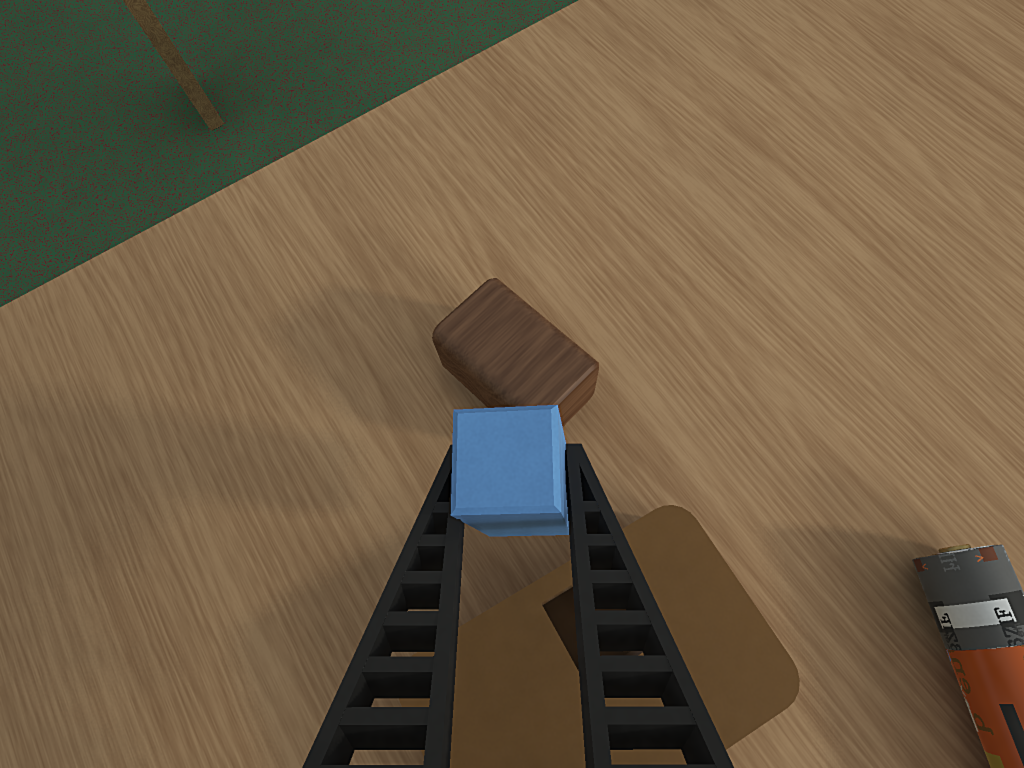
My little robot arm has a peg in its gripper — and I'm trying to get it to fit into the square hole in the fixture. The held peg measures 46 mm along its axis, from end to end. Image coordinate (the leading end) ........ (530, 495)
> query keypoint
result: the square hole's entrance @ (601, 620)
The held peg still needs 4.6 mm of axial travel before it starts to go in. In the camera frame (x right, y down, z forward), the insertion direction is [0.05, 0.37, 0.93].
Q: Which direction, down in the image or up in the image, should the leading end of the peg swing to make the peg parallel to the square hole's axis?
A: Down
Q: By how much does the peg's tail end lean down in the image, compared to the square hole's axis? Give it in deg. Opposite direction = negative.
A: 3
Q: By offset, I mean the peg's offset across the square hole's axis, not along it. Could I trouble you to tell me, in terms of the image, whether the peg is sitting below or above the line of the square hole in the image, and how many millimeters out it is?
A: Above, 30.4 mm
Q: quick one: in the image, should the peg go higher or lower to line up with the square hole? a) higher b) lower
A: b
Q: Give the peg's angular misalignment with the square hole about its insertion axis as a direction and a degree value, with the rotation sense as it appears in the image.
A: clockwise 29 deg
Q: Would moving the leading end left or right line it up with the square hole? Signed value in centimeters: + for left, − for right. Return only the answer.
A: -1.72
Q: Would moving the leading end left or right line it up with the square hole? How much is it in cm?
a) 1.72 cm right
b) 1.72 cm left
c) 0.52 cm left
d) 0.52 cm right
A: a
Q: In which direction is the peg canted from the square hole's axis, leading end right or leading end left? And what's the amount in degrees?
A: 5 degrees right
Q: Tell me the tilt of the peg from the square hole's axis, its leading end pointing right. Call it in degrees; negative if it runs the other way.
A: 5
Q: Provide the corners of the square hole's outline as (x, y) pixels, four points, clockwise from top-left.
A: (541, 603), (614, 558), (664, 638), (587, 687)
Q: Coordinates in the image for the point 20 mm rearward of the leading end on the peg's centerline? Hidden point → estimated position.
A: (520, 481)
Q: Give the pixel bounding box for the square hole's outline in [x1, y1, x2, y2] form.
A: [541, 558, 664, 687]
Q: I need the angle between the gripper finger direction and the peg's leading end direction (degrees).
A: 63
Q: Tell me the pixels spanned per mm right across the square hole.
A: 4.1
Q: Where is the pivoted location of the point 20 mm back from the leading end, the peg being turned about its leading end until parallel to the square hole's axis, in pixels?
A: (527, 477)
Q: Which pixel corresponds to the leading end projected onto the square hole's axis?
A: (603, 620)
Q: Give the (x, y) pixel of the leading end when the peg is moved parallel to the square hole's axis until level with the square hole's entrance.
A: (530, 498)
